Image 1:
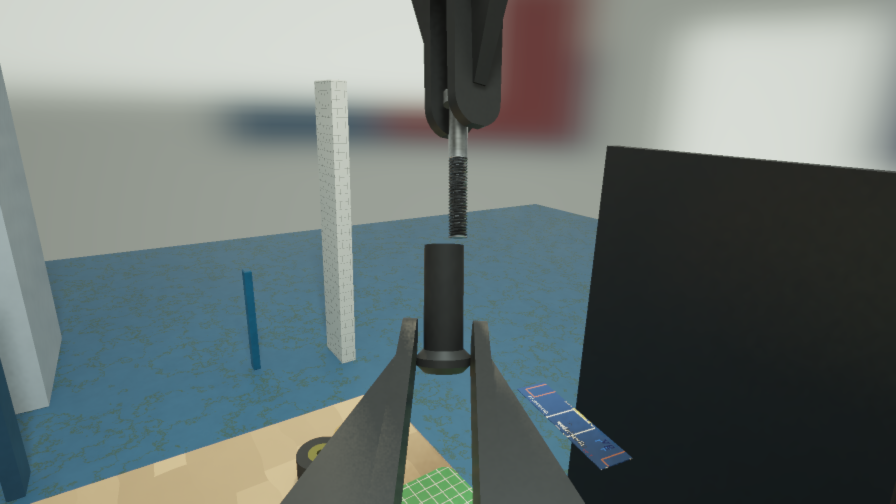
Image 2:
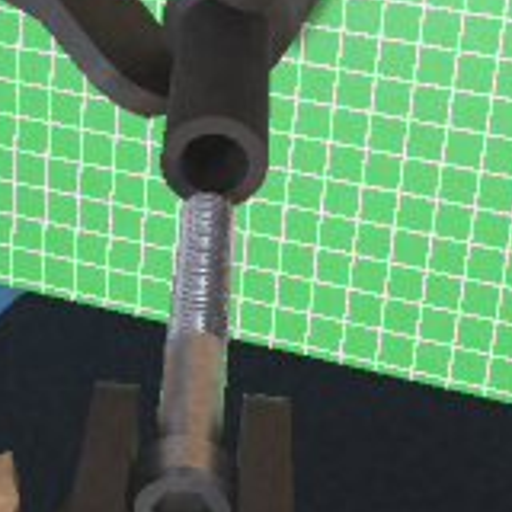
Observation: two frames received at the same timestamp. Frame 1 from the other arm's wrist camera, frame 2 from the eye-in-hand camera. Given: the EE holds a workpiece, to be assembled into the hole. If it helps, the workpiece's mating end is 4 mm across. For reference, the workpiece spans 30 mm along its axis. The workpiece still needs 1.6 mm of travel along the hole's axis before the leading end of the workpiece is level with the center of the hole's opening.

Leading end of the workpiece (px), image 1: (457, 237)
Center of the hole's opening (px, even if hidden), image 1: (444, 245)
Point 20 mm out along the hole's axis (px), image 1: (444, 145)
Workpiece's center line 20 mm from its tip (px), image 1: (458, 140)
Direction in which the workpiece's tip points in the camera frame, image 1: [-0.01, 1.00, -0.07]
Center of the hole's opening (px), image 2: (214, 163)
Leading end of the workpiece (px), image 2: (208, 213)
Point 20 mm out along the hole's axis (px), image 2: (199, 335)
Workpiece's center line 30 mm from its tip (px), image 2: (182, 509)
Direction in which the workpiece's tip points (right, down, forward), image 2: [0.04, -0.54, 0.84]
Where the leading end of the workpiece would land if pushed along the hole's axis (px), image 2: (209, 201)
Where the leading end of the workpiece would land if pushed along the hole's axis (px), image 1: (457, 246)
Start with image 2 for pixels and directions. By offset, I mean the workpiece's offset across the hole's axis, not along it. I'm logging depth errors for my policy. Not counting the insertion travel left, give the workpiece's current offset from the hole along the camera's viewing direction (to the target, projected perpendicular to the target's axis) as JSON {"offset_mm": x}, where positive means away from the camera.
{"offset_mm": 3.2}
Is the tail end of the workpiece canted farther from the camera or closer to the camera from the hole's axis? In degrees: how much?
0°
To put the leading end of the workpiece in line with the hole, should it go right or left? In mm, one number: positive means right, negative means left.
+0.1
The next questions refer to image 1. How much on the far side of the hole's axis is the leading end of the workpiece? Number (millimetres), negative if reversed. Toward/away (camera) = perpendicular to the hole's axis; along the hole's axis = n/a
+1.8
